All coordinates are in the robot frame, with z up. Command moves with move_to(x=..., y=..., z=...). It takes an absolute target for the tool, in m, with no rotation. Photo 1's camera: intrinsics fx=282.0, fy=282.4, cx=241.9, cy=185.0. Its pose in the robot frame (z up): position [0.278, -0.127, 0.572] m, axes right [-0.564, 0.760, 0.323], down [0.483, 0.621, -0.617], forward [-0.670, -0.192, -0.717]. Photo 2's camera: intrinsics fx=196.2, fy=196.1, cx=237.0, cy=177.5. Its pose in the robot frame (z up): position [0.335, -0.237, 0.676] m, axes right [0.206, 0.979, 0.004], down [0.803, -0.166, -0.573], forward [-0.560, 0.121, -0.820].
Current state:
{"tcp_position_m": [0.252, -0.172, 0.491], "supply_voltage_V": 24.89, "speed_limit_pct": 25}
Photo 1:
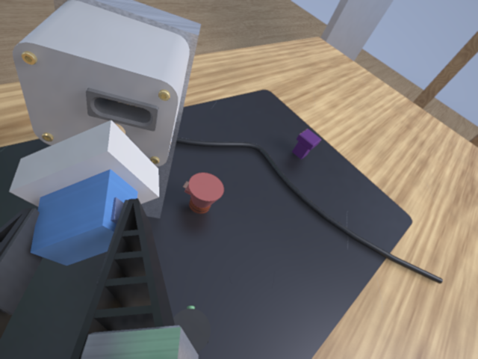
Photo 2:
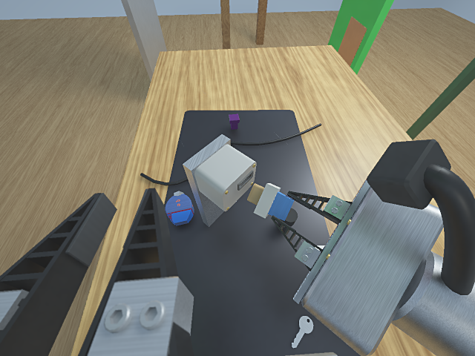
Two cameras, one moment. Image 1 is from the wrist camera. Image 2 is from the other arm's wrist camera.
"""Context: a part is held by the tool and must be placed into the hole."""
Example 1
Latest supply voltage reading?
24.89 V
